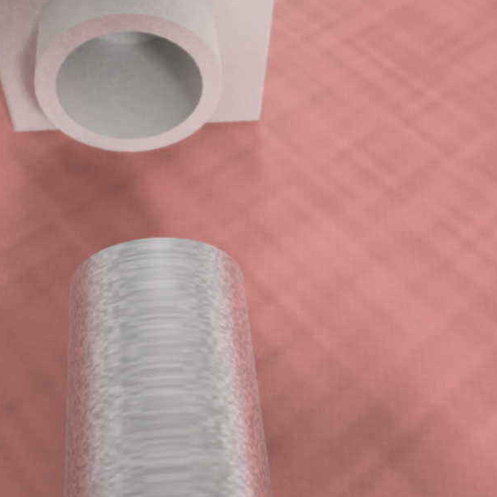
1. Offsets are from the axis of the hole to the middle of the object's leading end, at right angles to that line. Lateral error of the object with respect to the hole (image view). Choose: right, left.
Right

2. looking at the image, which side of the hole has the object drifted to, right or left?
right

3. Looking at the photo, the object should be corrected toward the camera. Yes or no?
No
